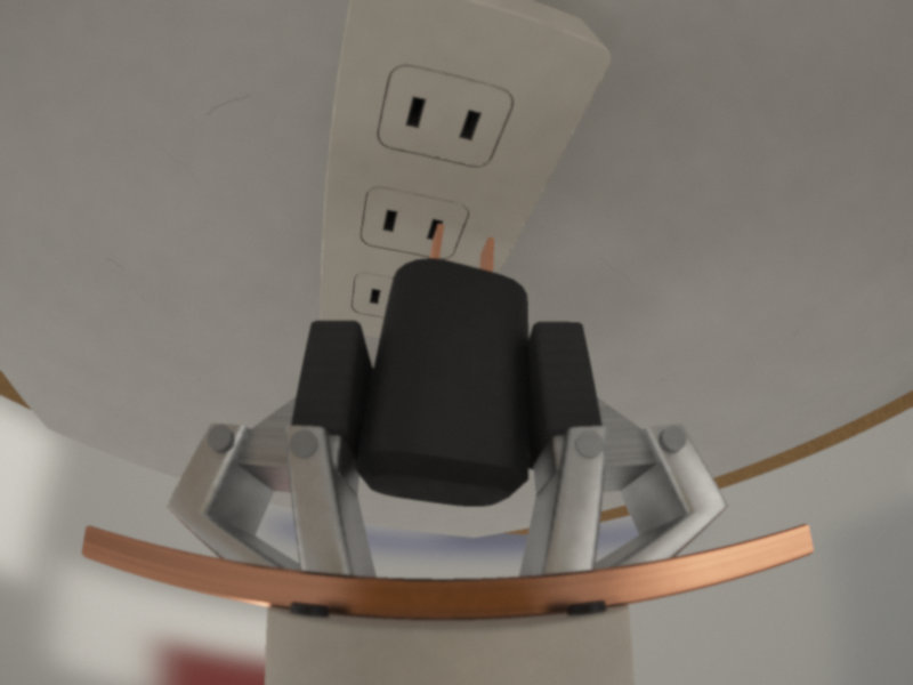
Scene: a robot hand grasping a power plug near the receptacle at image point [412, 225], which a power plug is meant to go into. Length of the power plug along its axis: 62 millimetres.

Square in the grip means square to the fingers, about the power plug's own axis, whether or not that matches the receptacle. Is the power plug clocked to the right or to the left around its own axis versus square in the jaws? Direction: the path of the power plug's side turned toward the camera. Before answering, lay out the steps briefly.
Across its tip, its midline runs from (435, 231) to (490, 245)
Square in the fingers, that would run from (434, 236) to (491, 241)
So it's rolled about 14° to the right
Answer: right

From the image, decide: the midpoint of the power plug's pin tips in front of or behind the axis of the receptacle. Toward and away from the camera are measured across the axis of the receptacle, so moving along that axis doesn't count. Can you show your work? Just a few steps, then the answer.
Tip at (463, 238), receptacle at (412, 225)
Gap along the axis ≈ 11.2 mm
Pushed straight in, it lands at (463, 210)
Its miss has a component of 19.2 px toward the viewer
Scale that way ≈ 2.79 px/mm
Offset = 19.2 / 2.79 = 6.9 mm
Answer: in front

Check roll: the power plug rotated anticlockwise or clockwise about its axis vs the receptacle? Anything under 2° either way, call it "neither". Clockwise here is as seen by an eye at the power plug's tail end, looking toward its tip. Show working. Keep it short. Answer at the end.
Across its tip, its midline runs from (435, 231) to (490, 245)
Matched to the receptacle, that would run from (435, 231) to (490, 245)
So it's rolled about 0°
Answer: neither

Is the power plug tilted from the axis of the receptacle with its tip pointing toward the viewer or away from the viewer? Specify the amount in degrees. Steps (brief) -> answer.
If it were straight, the power plug would be seen about 43° from end-on
It's seen about 44° from end-on
Its tail end leans 44 - 43 = 1° away from the viewer, so its tip points toward the viewer
Answer: toward, 1°

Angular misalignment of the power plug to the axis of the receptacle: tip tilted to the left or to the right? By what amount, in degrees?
right, 3°

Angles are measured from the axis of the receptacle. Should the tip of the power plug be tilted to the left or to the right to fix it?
The tip should be tilted to the left.

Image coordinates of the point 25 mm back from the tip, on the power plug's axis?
(454, 320)

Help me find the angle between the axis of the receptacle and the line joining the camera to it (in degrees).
41°

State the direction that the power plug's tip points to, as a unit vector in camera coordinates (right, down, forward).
[0.06, -0.84, 0.54]

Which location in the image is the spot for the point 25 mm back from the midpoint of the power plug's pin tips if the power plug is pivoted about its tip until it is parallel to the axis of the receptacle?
(461, 319)
